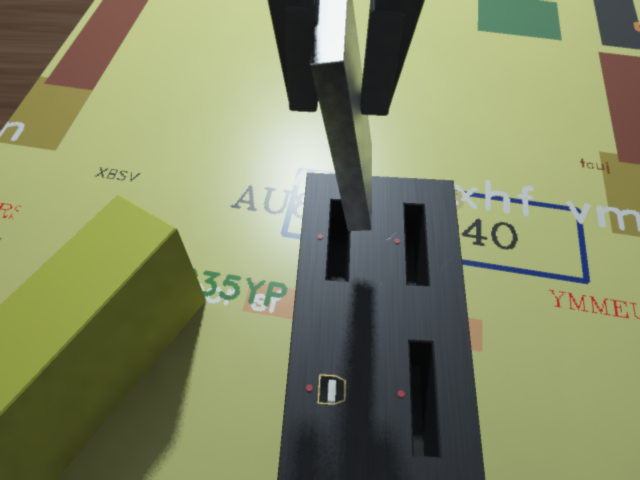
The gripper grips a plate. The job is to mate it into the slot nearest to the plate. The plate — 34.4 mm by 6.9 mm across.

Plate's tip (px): [360, 186]
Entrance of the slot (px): [339, 238]
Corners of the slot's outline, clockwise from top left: [331, 199], [350, 200], [347, 280], [326, 279]
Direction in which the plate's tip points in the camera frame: [0.18, 0.56, 0.81]
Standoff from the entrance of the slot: 32.3 mm

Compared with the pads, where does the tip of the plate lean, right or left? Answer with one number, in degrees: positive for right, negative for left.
11

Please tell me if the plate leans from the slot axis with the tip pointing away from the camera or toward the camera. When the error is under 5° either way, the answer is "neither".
neither

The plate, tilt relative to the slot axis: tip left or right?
Right

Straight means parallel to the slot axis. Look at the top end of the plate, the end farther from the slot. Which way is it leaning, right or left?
Left

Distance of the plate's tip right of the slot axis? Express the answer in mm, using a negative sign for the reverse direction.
5.6

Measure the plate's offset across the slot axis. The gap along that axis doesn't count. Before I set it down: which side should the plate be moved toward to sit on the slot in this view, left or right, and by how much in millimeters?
Left, 5.6 millimeters

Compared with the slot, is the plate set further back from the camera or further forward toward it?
Further forward

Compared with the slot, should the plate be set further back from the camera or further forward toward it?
Further back
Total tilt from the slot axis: 11°
